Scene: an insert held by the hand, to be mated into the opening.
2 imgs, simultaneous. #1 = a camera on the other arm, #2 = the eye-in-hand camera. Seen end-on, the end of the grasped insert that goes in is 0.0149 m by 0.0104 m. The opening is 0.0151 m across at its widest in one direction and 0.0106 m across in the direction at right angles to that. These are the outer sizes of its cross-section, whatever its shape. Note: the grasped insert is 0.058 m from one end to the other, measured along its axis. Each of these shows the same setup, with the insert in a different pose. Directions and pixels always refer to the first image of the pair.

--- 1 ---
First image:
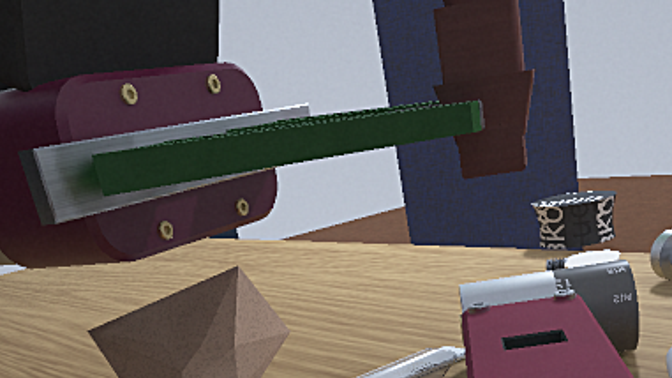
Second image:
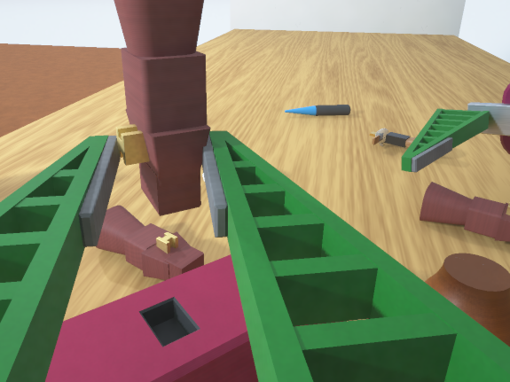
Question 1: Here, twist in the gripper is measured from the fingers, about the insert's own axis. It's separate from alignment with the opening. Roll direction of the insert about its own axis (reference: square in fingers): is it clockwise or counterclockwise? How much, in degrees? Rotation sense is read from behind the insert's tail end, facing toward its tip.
Counterclockwise, 19 deg
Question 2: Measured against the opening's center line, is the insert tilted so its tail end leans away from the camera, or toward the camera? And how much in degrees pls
0 deg
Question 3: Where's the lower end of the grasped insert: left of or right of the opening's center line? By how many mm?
Left, 4.8 mm
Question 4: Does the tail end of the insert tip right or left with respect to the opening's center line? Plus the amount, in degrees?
0 deg
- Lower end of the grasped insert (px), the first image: [495, 172]
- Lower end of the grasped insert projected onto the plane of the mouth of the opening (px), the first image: [515, 342]

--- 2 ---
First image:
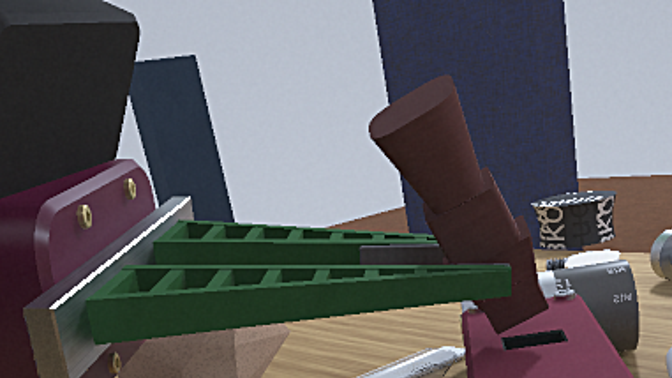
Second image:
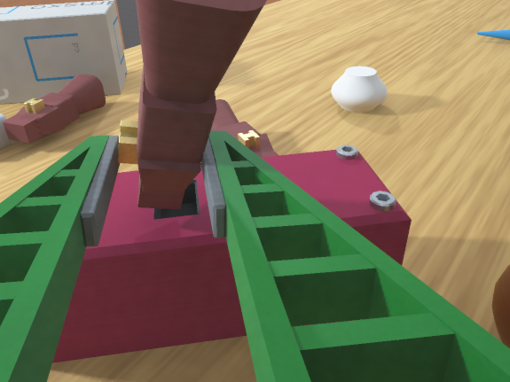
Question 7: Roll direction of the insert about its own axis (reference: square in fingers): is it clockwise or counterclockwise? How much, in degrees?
Clockwise, 1 deg
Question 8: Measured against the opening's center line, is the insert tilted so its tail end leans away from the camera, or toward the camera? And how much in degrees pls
Toward, 16 deg
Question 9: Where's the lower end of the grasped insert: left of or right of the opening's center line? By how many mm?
Left, 2.7 mm
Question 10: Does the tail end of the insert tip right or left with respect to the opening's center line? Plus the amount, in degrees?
Left, 19 deg
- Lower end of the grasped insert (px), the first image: [520, 313]
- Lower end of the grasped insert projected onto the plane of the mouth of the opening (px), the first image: [523, 336]

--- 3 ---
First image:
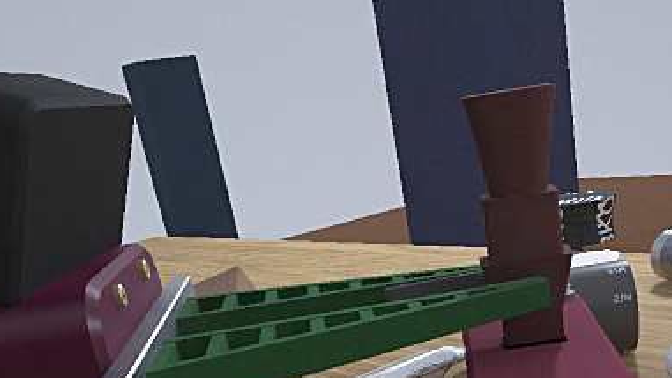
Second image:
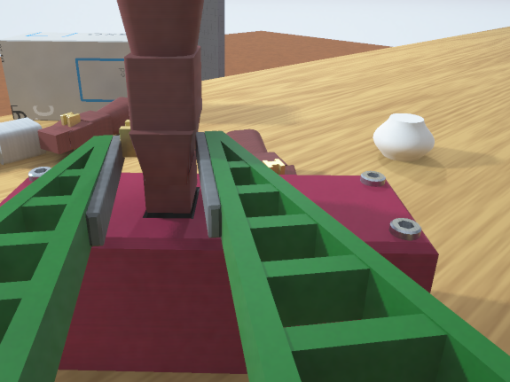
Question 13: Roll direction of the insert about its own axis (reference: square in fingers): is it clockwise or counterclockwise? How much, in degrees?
Clockwise, 9 deg
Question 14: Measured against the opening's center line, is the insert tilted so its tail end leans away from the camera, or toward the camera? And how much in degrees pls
0 deg
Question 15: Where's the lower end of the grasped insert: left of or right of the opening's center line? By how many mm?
0.0 mm
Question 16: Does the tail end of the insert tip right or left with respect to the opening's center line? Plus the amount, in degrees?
0 deg
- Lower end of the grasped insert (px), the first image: [533, 336]
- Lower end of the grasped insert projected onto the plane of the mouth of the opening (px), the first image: [533, 339]

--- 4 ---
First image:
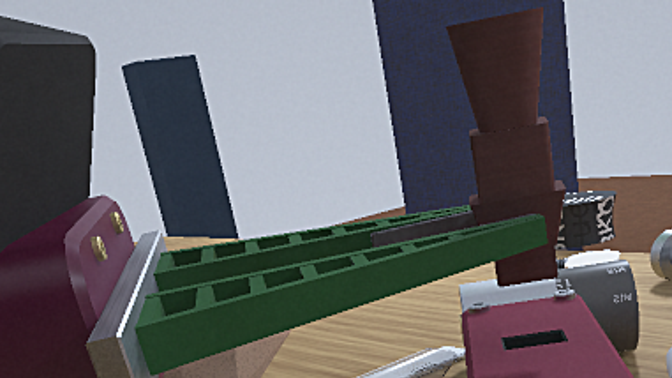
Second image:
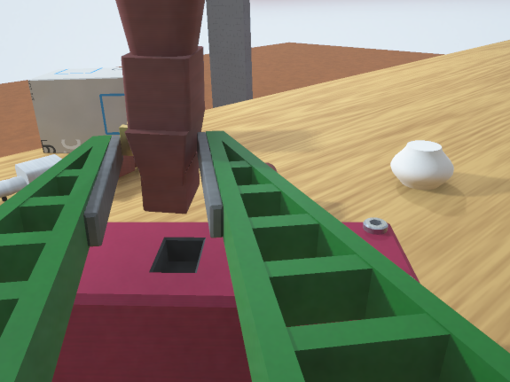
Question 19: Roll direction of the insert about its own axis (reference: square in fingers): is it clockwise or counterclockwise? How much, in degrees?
Clockwise, 15 deg
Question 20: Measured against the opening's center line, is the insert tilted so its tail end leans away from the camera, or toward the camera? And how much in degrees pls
Toward, 3 deg
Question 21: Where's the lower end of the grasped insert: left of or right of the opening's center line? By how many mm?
Left, 0.1 mm
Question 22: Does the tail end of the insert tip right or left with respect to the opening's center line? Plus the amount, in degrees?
Left, 1 deg
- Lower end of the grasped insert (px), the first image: [526, 277]
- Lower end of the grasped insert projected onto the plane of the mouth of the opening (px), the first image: [533, 339]
